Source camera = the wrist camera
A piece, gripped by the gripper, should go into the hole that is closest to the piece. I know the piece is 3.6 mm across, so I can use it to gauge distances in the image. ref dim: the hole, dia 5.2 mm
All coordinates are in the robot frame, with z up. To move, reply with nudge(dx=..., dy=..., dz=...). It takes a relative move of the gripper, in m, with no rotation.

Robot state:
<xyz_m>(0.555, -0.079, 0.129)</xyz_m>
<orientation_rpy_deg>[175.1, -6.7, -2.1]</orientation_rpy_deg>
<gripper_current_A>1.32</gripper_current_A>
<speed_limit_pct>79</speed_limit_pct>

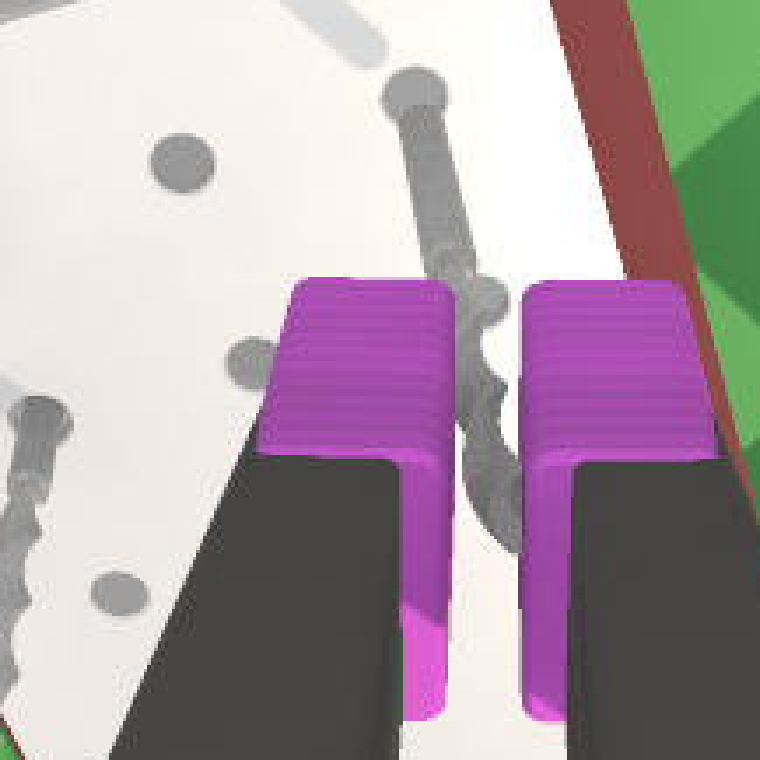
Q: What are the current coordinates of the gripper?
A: (0.555, -0.079, 0.129)

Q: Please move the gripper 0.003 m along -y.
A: nudge(dx=0.000, dy=-0.003, dz=0.000)
